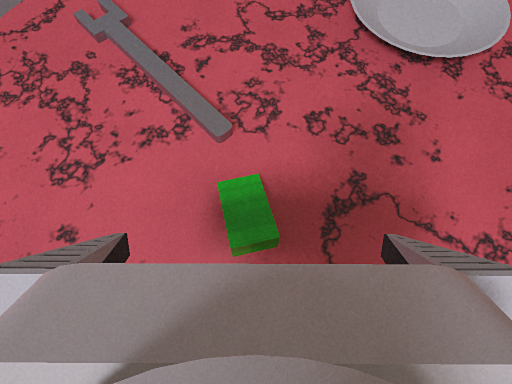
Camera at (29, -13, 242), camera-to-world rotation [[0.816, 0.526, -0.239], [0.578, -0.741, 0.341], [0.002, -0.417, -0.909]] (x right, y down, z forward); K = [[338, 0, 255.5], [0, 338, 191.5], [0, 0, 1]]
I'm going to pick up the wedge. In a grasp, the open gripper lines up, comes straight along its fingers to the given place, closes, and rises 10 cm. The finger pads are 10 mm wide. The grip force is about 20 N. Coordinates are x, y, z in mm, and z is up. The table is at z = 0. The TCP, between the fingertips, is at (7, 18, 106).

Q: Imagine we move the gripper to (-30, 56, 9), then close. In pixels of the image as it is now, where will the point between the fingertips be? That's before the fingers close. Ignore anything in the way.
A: (244, 211)

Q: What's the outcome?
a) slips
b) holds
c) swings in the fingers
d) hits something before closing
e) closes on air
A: b
